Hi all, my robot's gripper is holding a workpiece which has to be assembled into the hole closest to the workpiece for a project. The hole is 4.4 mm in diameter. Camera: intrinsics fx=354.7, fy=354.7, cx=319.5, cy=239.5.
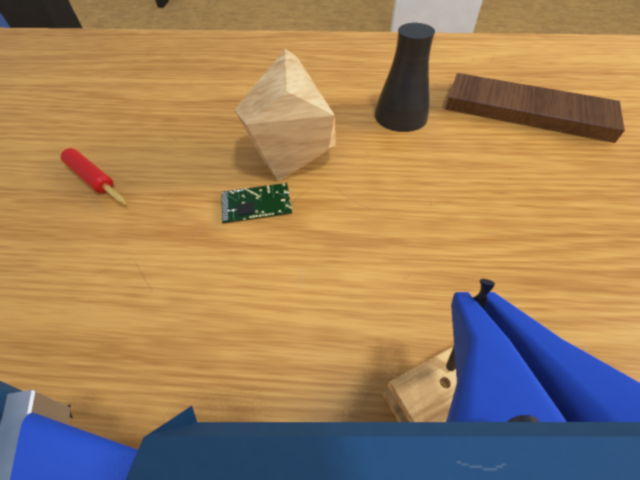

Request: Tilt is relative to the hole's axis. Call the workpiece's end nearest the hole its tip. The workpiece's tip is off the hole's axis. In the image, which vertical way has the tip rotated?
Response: Down
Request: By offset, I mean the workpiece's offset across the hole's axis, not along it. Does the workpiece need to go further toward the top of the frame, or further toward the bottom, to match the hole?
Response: Further toward the bottom
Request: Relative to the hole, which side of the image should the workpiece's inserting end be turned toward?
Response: Left
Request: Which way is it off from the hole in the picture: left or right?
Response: Right
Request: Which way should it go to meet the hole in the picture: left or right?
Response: Left
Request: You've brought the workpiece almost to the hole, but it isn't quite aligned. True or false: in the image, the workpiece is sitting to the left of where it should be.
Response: False
